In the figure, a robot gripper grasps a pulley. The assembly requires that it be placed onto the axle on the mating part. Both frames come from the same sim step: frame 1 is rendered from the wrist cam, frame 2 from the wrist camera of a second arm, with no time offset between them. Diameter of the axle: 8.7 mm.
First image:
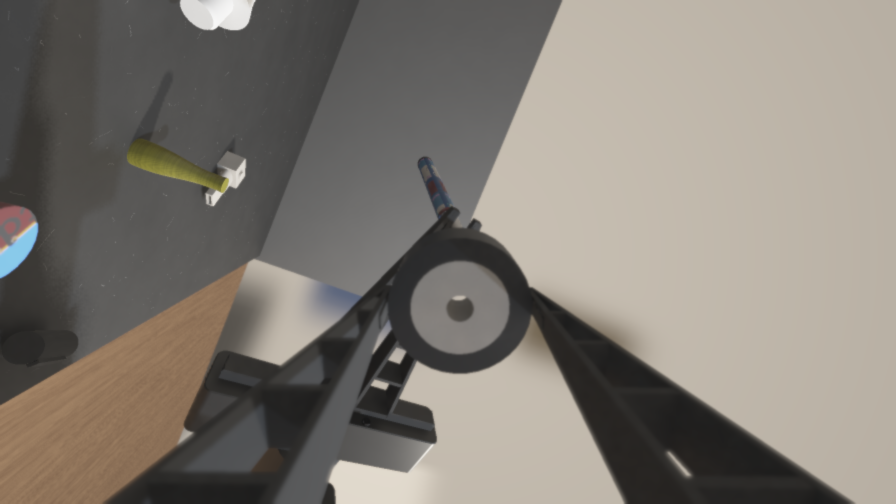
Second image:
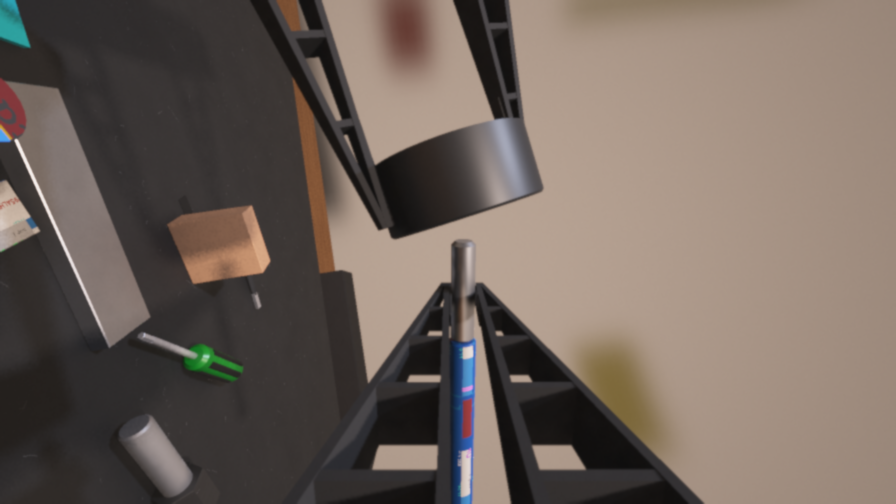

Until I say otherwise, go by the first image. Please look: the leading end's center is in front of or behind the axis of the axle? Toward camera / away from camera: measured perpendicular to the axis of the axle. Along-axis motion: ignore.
Behind
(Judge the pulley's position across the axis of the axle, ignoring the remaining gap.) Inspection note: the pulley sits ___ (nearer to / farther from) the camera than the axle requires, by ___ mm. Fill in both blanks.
Farther from, 6 mm
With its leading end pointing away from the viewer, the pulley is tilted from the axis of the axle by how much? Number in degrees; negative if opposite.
20
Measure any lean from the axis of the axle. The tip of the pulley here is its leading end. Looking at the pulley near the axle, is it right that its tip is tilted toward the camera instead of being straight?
No
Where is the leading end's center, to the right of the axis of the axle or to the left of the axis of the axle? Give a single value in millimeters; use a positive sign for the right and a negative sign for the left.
-7
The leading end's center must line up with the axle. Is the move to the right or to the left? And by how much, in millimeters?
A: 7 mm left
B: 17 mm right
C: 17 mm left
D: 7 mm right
D
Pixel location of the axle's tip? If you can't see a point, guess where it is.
[465, 256]
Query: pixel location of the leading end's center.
[458, 288]
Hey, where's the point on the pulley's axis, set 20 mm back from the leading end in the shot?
[459, 307]
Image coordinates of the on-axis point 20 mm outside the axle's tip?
[477, 284]
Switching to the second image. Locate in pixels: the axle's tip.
[463, 240]
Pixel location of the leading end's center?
[466, 215]
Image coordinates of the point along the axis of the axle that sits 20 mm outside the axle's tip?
[464, 182]
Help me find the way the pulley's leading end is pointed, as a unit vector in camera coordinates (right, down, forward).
[0.31, 0.95, 0.09]
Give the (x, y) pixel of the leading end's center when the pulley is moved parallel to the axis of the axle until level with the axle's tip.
[466, 247]
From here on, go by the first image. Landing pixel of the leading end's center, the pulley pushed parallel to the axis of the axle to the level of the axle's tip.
[453, 274]
